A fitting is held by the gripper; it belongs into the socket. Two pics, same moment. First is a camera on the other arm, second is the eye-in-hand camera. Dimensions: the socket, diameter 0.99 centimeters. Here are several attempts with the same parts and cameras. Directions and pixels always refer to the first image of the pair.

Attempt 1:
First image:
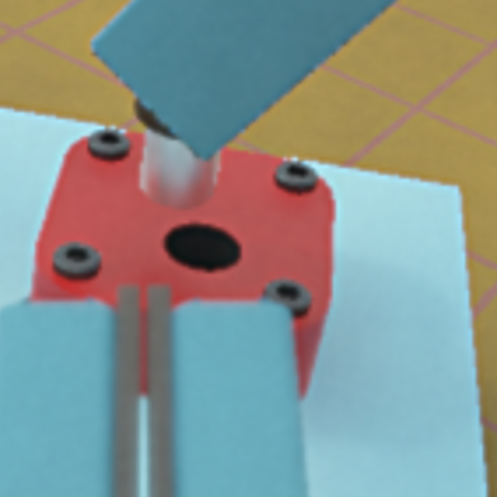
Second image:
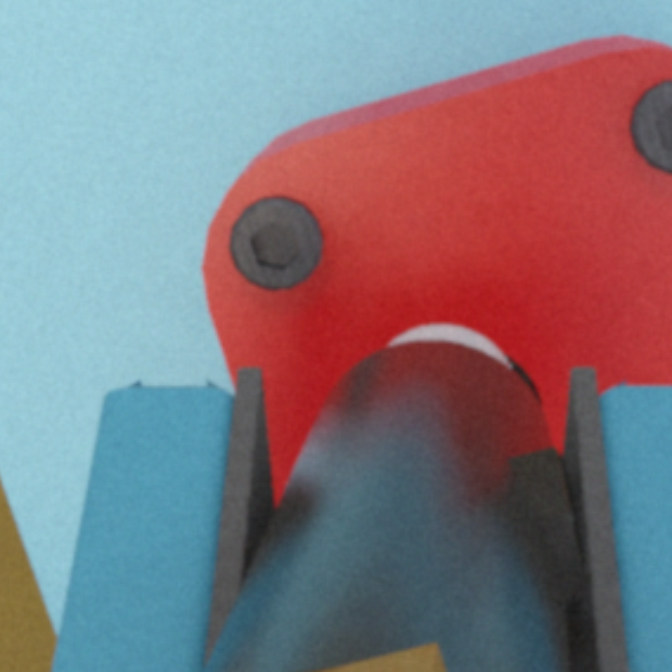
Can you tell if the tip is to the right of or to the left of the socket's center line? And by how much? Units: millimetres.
left, 4 mm
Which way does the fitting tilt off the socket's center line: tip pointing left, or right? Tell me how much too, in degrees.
right, 1.6°
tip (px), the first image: (177,187)
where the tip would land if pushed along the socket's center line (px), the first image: (168,243)

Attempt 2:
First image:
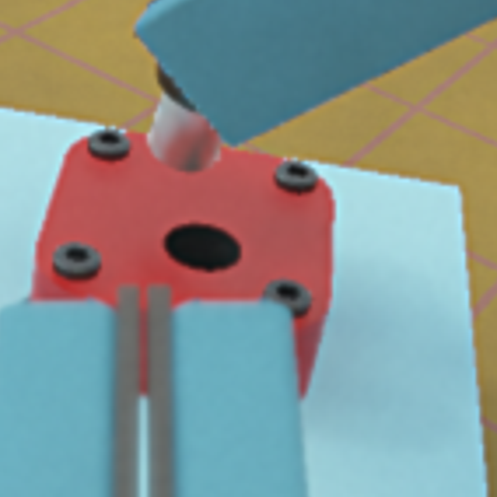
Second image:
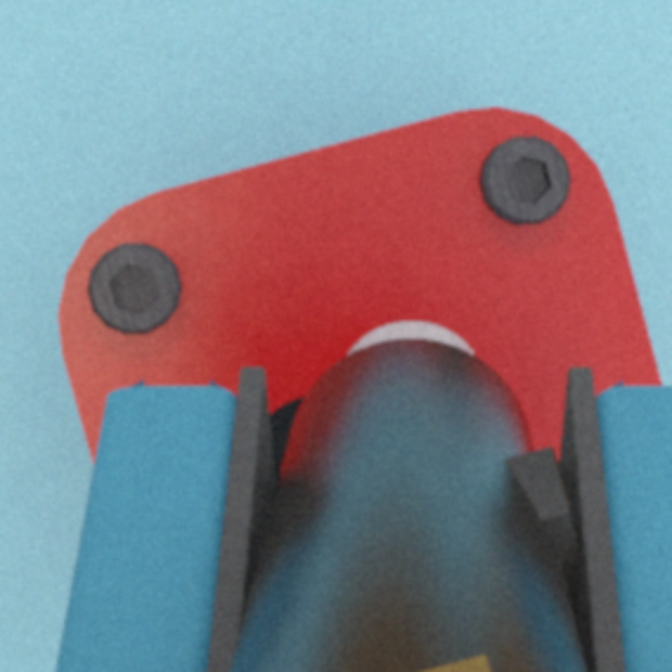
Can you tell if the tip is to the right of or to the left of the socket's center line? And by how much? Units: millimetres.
left, 4 mm
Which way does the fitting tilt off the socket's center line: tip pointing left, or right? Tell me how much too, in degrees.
left, 7.7°
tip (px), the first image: (183,147)
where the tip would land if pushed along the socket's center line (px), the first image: (172,212)

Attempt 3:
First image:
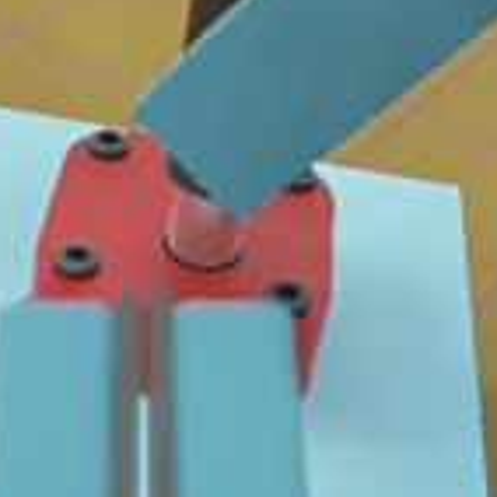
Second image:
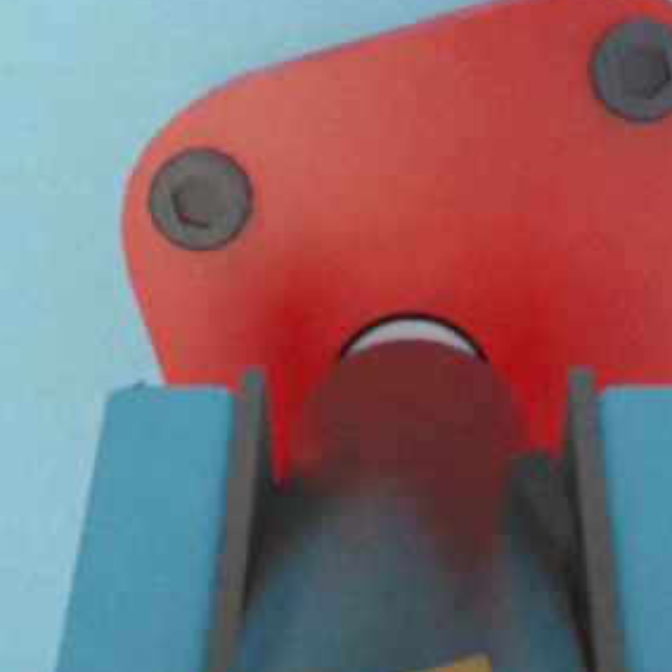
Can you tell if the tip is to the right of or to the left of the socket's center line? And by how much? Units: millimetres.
0 mm
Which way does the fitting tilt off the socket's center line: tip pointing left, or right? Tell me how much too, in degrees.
0.0°
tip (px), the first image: (202,246)
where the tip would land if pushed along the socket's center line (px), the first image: (202,247)
